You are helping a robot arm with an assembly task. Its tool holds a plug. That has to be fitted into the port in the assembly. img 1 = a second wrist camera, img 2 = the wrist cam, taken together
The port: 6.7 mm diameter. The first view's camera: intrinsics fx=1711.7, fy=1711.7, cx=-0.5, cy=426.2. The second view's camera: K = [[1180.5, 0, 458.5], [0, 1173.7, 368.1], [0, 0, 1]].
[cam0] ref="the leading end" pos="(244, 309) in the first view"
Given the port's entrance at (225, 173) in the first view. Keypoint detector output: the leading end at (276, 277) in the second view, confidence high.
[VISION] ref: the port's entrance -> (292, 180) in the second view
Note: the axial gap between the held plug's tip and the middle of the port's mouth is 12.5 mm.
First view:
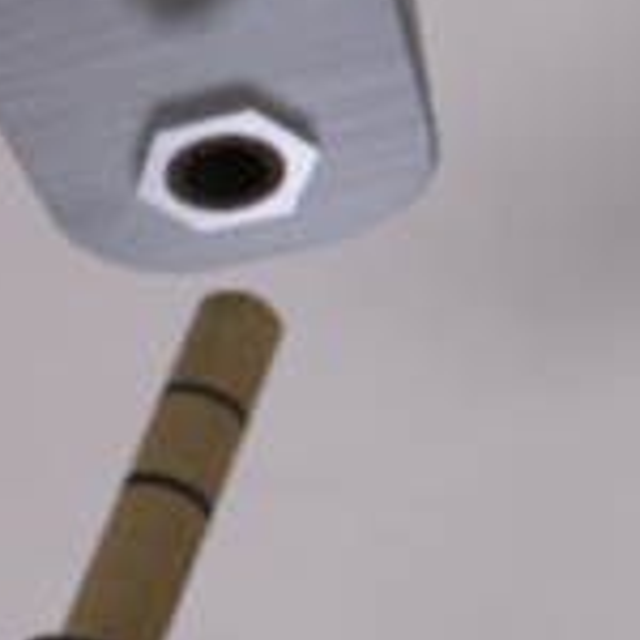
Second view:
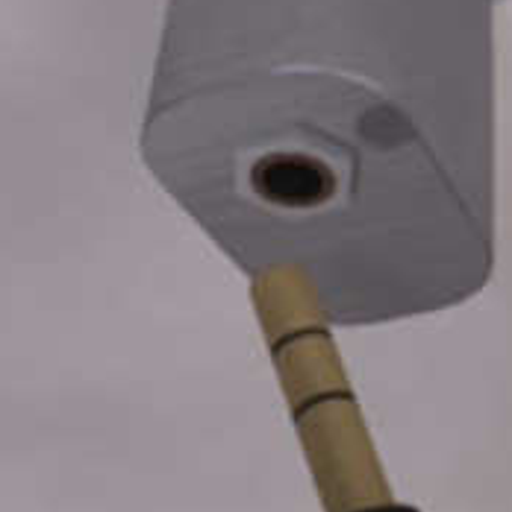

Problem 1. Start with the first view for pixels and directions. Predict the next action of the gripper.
Swing the plug's back end 20.9° right and 3.6° away from the camera, pivoting on its leading end. Move the plug 1 mm left. Then push it straight in.
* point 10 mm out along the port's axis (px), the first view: (233, 282)
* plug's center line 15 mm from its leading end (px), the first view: (175, 482)
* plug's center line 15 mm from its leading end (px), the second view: (319, 396)
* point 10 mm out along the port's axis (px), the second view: (284, 255)
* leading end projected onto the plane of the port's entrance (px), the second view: (287, 182)
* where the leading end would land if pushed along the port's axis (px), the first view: (234, 171)
